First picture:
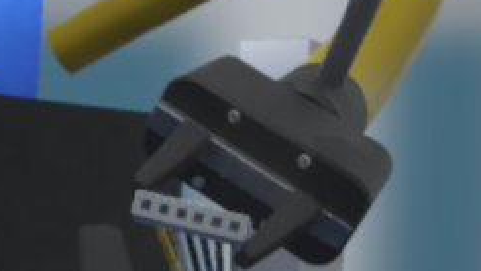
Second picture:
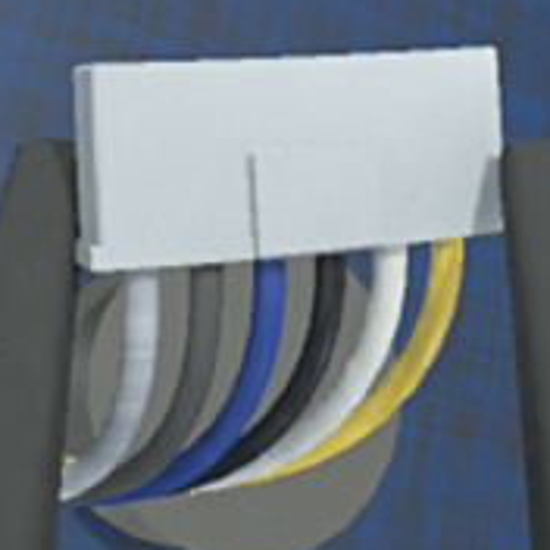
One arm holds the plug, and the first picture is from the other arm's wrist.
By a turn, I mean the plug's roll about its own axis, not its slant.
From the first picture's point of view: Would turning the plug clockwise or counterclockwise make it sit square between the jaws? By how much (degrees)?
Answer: 21° clockwise
